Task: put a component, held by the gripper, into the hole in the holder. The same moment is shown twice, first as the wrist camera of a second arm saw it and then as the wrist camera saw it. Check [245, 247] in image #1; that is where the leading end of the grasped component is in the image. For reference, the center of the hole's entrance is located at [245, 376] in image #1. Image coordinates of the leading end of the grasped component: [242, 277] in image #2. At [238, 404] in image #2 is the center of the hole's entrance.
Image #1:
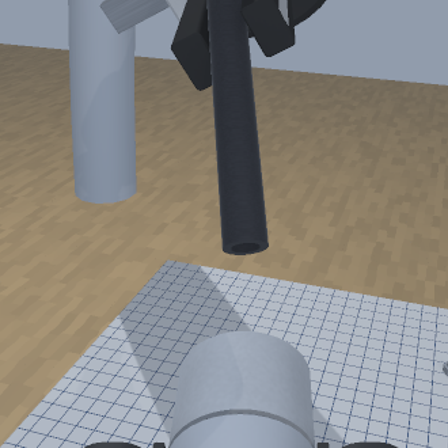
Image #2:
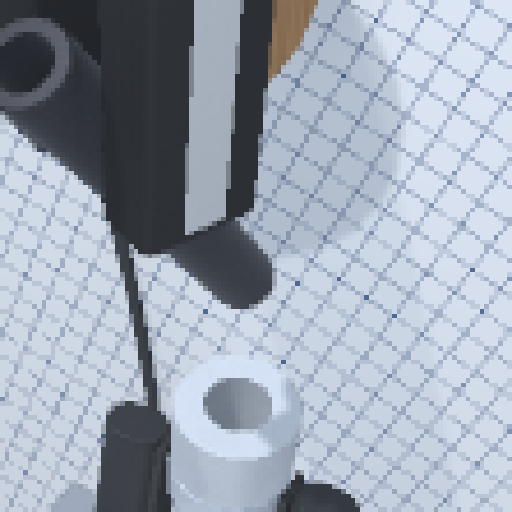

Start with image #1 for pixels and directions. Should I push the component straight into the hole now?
Not yet. Tilt the component's rear end 7 degrees right and 33 degrees away from the camera, pivoting on its tip. Shift the component 0.1 cm right and 0.2 cm away from the camera. Then guide it straight in.
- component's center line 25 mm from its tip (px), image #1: [237, 140]
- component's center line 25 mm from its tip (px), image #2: [192, 226]
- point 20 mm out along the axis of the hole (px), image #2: [247, 323]
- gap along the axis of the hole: 3.1 cm
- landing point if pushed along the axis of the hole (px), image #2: [228, 409]
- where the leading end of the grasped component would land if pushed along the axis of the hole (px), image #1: [239, 369]

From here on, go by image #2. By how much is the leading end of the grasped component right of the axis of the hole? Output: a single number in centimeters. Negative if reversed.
-0.1

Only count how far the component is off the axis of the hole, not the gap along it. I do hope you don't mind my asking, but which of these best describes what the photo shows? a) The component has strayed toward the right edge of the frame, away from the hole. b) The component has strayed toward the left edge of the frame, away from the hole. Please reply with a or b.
b
